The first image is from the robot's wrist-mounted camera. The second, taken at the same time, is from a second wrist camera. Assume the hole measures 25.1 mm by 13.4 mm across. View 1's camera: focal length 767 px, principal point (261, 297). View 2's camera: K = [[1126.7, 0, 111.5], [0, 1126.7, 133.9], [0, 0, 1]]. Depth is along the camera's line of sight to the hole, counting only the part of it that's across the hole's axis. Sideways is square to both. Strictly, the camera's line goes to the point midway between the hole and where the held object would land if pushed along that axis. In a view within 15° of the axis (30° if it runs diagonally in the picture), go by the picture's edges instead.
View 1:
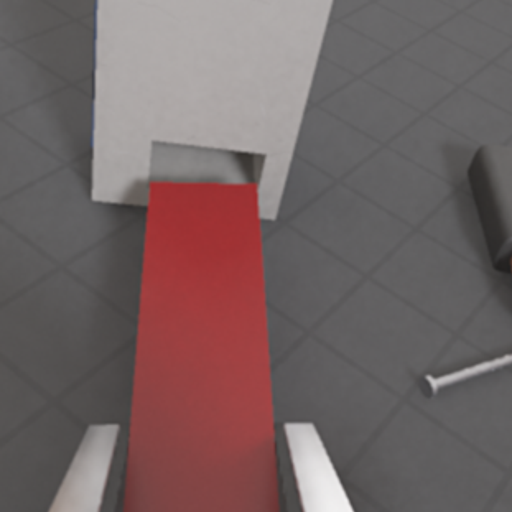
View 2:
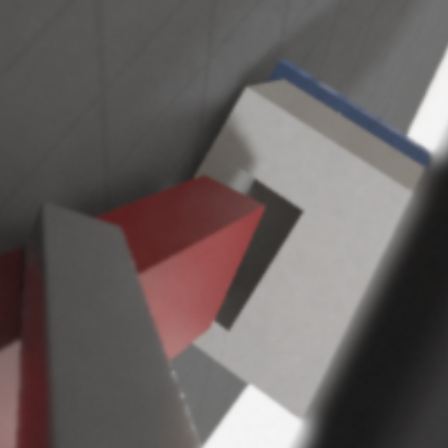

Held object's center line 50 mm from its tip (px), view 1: (202, 387)
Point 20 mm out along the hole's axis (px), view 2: (192, 275)
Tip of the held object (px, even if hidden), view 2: (209, 251)

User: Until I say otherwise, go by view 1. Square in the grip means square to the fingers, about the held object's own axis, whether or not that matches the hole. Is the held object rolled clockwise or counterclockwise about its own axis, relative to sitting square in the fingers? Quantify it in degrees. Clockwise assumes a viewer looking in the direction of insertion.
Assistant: 0 degrees
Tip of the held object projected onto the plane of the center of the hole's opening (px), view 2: (224, 242)

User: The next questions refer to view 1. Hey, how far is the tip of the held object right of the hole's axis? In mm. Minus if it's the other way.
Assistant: -0.4
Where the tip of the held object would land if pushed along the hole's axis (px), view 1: (204, 178)
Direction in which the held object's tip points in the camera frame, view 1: [-0.05, -0.74, 0.67]
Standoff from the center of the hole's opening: 7.6 mm

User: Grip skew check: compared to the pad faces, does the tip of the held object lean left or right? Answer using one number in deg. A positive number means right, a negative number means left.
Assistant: 0
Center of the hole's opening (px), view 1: (206, 171)
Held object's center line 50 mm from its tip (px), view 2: (74, 330)

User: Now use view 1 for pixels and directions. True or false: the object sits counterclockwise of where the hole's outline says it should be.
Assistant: True.

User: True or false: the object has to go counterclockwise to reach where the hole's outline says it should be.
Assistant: False.
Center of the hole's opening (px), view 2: (232, 249)
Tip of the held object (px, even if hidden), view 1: (203, 200)

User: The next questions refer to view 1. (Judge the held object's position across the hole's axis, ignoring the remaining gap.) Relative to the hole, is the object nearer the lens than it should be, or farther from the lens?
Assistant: Farther

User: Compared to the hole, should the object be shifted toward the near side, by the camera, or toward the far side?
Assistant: Toward the near side, 1.9 mm.
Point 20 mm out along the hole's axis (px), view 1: (205, 232)
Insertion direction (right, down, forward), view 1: [-0.05, -0.74, 0.67]

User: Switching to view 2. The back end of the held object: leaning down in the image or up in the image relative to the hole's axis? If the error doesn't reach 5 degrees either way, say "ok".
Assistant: ok
